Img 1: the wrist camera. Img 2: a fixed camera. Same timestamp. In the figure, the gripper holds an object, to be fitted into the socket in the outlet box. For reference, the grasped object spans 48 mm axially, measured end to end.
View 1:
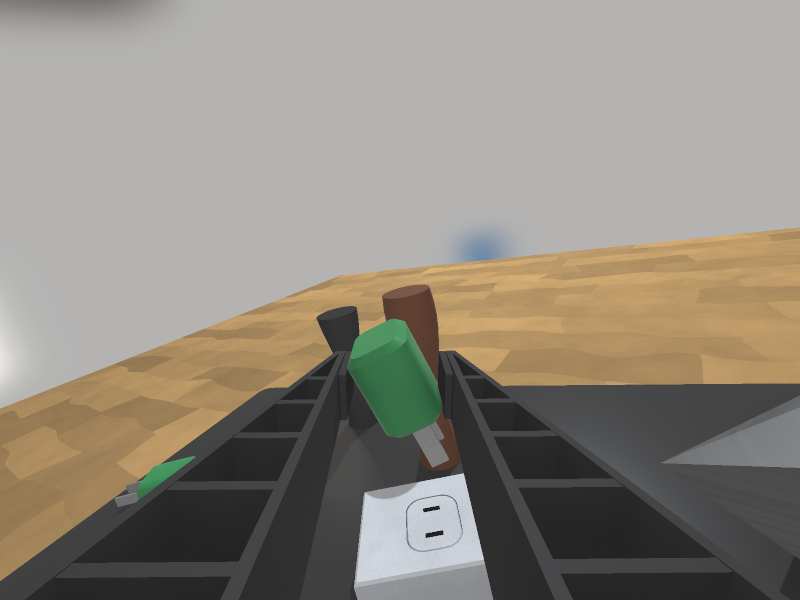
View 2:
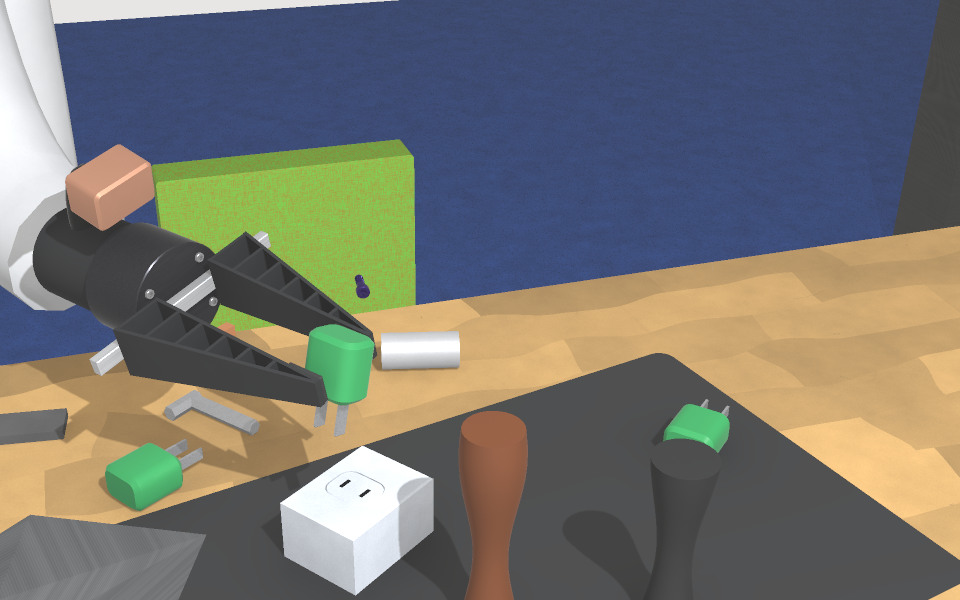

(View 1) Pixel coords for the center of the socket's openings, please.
(432, 521)
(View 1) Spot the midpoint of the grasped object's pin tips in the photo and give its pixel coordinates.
(438, 451)
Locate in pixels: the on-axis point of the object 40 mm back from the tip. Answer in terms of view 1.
(386, 358)
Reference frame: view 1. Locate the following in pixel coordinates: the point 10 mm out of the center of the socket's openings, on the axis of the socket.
(428, 500)
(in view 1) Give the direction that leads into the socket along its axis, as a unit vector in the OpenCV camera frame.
[0.21, 0.95, 0.24]
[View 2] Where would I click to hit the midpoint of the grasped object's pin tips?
(329, 430)
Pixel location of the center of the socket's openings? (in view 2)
(354, 488)
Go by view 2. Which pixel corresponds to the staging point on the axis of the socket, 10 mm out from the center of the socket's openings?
(354, 471)
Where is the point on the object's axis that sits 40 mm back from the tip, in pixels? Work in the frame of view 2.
(340, 350)
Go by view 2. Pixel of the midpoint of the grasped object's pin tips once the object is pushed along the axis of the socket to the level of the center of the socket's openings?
(332, 491)
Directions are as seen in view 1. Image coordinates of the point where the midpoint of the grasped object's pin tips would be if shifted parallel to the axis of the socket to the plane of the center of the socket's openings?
(456, 532)
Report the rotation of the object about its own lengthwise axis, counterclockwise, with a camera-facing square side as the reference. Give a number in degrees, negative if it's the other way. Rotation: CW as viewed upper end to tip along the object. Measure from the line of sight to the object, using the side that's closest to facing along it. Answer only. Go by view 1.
-12
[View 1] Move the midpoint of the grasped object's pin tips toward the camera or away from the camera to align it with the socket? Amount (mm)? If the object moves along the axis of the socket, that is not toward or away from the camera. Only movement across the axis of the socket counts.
Away, 8 mm
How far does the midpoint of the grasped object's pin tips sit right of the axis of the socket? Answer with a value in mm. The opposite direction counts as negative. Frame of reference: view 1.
8
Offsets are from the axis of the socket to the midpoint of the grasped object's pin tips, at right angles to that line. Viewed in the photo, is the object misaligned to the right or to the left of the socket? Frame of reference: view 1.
Right
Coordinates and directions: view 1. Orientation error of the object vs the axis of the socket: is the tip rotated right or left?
Right
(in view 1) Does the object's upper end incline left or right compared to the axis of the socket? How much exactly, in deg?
Left, 15 deg
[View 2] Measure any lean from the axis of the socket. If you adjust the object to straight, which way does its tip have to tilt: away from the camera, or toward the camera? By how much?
Away from the camera, 11 degrees
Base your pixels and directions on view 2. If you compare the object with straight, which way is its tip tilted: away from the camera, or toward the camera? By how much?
Toward the camera, 11 degrees
